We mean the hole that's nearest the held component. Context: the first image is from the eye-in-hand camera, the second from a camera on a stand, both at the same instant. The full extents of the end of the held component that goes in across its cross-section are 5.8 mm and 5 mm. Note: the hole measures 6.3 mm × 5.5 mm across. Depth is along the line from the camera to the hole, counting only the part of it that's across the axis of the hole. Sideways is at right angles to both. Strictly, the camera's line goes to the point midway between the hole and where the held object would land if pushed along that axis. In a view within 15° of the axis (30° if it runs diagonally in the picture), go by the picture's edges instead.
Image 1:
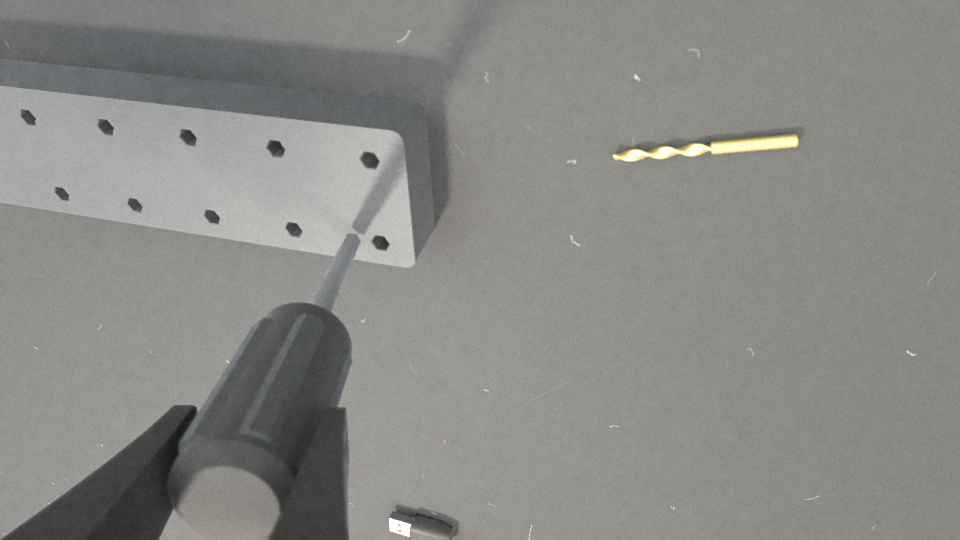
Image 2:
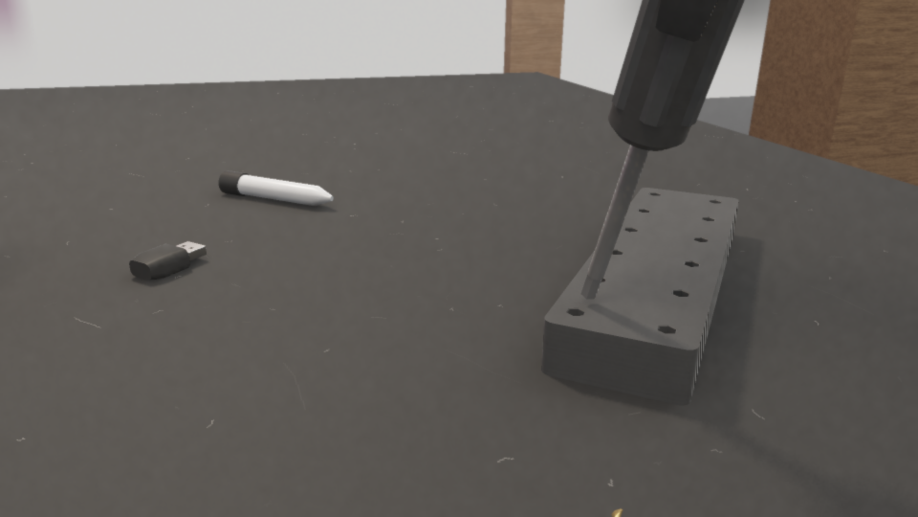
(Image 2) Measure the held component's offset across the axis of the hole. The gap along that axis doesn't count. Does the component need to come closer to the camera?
Yes.

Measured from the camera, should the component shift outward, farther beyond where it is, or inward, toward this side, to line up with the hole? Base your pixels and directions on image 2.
Inward

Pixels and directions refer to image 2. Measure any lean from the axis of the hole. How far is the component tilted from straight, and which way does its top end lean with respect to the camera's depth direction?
19 degrees, top end toward the camera

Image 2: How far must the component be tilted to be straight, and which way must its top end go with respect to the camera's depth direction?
19 degrees, top end away from the camera

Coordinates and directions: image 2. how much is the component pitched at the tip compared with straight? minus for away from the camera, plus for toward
-19°

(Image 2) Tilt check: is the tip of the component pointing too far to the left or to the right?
left

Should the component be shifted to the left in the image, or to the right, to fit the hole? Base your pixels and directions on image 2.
It should be shifted to the left.

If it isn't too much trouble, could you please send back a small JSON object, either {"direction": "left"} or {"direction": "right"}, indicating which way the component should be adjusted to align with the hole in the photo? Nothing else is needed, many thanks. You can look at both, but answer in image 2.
{"direction": "left"}

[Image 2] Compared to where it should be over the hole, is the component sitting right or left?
right
